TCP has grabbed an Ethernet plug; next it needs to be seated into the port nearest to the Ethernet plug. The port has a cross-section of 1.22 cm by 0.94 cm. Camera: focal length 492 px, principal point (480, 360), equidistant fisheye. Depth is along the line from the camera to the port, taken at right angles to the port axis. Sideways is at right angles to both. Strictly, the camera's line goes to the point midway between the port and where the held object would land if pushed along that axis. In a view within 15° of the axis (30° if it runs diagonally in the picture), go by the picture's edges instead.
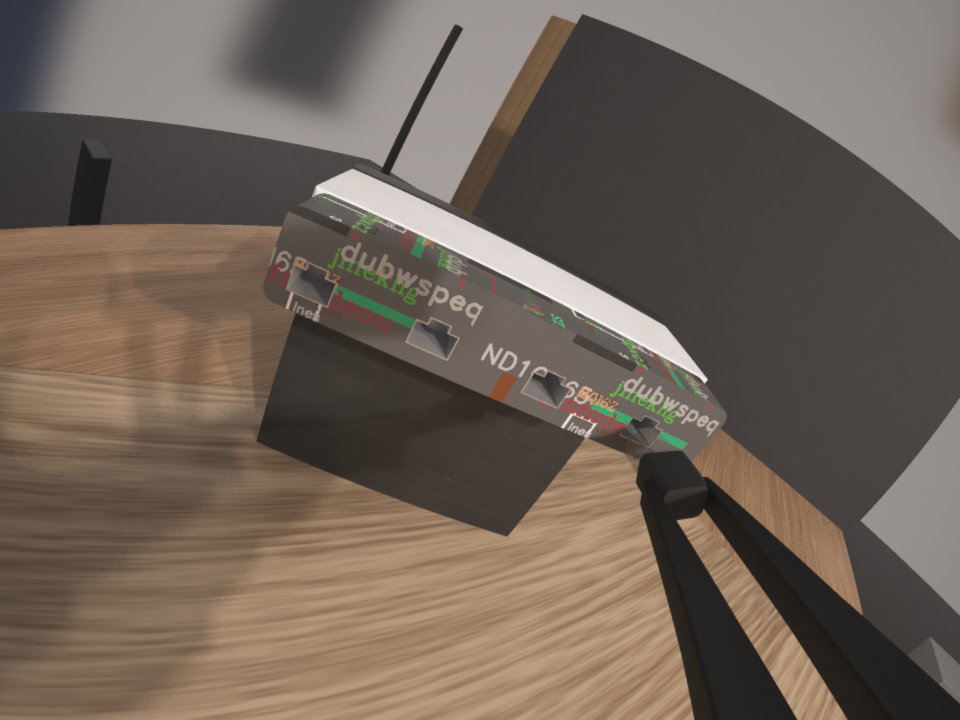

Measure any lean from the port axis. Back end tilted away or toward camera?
toward
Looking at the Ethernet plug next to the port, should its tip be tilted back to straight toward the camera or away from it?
Its tip should be tilted back toward the camera.
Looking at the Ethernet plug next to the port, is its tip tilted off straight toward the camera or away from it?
Its tip is tilted off away from the camera.
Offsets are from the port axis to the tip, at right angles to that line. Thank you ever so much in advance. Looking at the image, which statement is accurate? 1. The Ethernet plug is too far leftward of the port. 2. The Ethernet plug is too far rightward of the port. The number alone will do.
1
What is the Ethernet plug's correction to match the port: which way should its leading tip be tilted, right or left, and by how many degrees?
Right, 6 degrees
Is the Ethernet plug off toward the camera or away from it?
away
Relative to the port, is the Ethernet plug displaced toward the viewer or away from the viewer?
Away from the viewer
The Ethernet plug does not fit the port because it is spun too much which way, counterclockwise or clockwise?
counterclockwise
